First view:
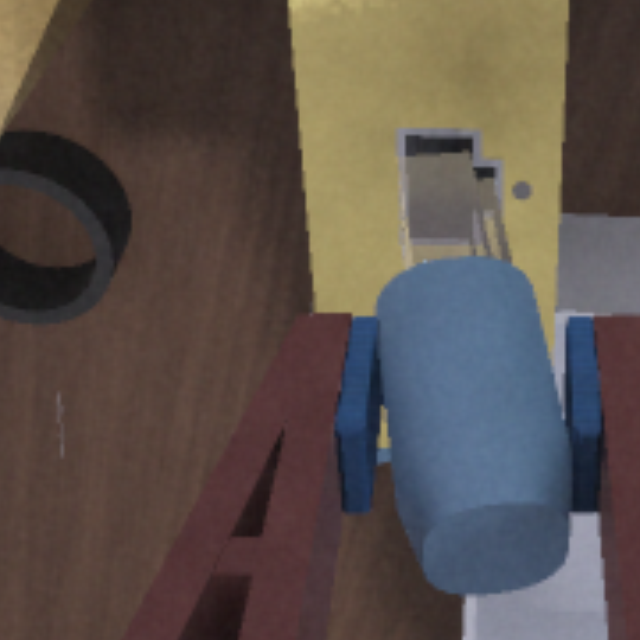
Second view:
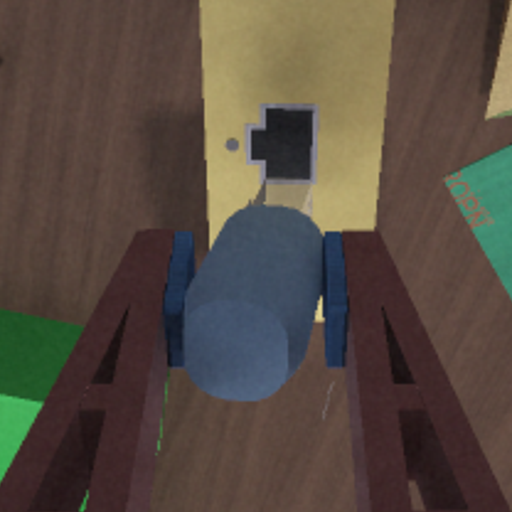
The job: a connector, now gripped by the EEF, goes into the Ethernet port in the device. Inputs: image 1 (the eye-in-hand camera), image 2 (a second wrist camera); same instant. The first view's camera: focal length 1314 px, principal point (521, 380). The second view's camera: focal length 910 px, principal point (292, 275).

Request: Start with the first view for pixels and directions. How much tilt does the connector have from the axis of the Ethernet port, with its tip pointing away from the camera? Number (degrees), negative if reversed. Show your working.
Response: If it were straight, the connector would be seen about 29° from end-on
It's seen about 41° from end-on
Its rear end leans 41 - 29 = 12° away from the camera, so its tip points toward the camera
Answer: -12
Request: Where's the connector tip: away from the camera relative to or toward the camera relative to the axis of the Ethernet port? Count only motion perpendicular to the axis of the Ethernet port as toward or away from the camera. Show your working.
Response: The first view: tip at (434, 201), Ethernet port at (440, 188)
The second view: tip at (288, 216), Ethernet port at (288, 145)
Let g be the gap along the axis, d the offset away from the first view's camera, and s the offset to the right in the first view
s ≈ -0.4 mm
In the first view it looks 1.2 mm out along the axis: 0.48 g + 0.88 d = 1.2
In the second view it looks 10.0 mm out along the axis: 0.48 g - 0.87 d - 0.11 s = 10.0
Solving: g = 11.7 mm, d = -5.0 mm
Answer: Toward
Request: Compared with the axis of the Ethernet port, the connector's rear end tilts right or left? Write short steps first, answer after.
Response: Tip at (434, 201)
30 mm back along its center line: (478, 450)
If it were straight, that would be at (418, 395)
The difference has a component of 66.2 px right
At about 12.97 px/mm, that's 66.2 / 12.97 = 5.1 mm
Its rear end leans asin(5.1 / 30) = 10° that way, so its tip points left
Answer: Right
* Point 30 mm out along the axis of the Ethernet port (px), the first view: (426, 358)
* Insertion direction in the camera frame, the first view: [-0.01, -0.60, 0.80]
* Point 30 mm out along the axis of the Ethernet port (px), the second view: (290, 263)
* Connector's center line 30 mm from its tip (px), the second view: (251, 310)
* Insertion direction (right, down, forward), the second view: [-0.01, -0.60, 0.80]
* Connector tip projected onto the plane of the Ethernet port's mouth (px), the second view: (288, 174)
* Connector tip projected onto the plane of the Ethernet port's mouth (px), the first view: (439, 144)
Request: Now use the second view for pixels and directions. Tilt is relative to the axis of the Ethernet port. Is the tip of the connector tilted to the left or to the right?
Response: The tip is tilted to the right.
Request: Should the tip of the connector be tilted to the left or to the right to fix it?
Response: The tip should be tilted to the left.
